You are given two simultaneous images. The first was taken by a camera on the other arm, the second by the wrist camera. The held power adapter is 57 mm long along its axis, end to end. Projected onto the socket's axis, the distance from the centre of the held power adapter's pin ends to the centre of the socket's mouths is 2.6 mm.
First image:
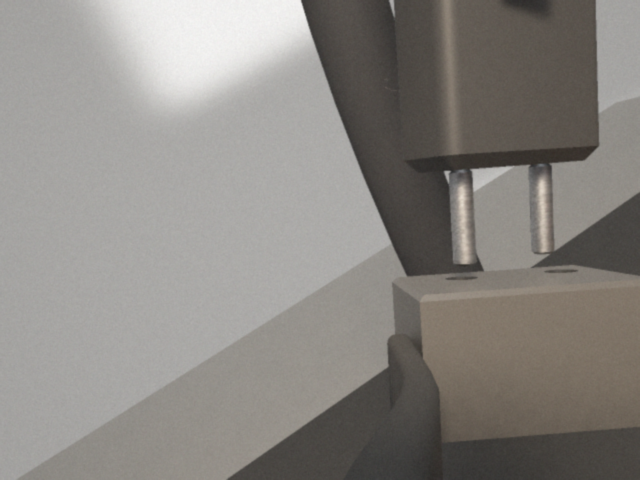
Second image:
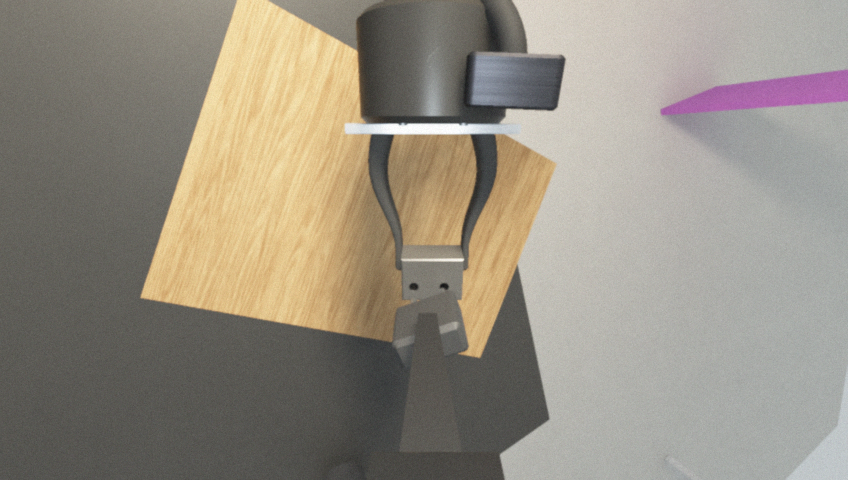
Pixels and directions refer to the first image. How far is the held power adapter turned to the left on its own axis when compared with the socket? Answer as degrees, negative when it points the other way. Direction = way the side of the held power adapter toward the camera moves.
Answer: -20.1
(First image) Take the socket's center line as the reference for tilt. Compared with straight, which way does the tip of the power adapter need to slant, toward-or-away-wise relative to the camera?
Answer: Toward the camera
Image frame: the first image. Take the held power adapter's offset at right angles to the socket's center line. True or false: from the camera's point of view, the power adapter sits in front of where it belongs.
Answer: False
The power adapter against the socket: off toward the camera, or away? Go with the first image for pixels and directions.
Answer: away
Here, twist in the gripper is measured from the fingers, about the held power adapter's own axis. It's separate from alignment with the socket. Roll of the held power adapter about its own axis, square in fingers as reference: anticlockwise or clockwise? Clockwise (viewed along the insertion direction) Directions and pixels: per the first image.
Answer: Anticlockwise
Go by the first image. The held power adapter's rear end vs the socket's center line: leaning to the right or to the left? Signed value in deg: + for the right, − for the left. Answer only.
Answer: +0.6
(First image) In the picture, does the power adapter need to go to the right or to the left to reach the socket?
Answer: It needs to go to the right.
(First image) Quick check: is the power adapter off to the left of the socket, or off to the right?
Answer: It's off to the left.
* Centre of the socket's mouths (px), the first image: (511, 274)
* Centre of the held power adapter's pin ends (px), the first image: (505, 258)
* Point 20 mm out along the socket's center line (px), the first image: (505, 168)
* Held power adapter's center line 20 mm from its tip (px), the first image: (500, 156)
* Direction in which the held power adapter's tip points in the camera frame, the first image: [0.08, 0.99, 0.10]
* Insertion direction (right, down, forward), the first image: [0.07, 1.00, 0.04]
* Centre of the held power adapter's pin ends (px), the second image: (427, 295)
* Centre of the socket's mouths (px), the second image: (428, 287)
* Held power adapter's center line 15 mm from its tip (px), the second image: (428, 307)
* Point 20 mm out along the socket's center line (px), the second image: (429, 304)
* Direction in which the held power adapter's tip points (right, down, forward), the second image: [-0.01, -0.31, 0.95]
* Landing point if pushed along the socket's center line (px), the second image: (427, 293)
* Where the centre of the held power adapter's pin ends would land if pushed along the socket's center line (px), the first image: (506, 272)
